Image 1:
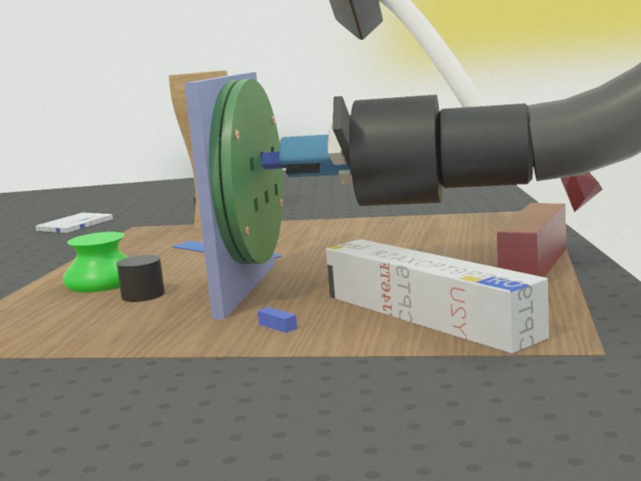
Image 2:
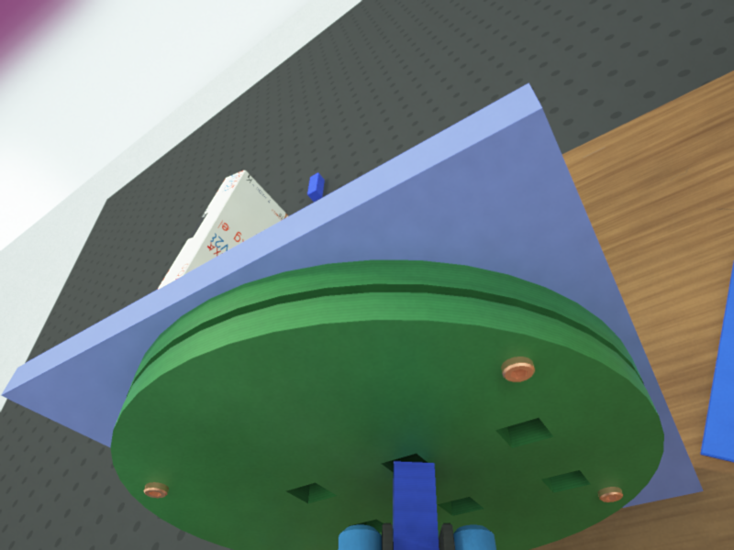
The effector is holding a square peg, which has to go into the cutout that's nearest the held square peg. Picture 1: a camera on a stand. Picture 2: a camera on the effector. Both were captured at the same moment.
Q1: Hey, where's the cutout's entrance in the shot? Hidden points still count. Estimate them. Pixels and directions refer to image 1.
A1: (262, 158)
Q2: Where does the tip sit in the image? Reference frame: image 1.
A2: (263, 161)
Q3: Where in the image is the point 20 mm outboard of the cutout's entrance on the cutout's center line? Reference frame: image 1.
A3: (291, 156)
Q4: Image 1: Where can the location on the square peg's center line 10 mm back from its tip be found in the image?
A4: (277, 160)
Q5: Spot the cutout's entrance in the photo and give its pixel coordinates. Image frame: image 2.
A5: (408, 466)
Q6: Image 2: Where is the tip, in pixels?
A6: (413, 471)
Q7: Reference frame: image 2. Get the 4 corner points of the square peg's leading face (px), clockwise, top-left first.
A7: (394, 461), (434, 463), (430, 480), (392, 478)
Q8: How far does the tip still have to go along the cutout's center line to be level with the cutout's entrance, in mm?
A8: 0 mm
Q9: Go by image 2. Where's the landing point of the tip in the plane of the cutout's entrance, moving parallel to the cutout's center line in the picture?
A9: (412, 469)
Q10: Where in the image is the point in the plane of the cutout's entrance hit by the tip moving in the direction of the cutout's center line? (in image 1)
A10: (263, 161)
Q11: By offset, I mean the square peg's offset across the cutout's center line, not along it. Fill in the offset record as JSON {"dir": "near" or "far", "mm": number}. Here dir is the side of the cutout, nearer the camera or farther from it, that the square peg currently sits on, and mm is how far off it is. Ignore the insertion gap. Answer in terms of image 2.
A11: {"dir": "far", "mm": 2}
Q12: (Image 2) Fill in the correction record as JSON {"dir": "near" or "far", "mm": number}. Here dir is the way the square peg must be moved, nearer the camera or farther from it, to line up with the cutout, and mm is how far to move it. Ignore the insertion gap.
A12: {"dir": "near", "mm": 2}
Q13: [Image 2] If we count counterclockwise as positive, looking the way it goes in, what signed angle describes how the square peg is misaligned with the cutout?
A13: -33°
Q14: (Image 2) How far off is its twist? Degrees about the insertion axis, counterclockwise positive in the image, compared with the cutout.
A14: -33
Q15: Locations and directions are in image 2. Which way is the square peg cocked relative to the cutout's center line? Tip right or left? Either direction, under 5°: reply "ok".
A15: ok
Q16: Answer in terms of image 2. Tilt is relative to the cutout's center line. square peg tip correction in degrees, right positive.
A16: -3
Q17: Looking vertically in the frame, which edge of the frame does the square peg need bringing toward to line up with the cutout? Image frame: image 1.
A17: The top edge
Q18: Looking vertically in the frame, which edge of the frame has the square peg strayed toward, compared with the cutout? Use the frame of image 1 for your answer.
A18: The bottom edge
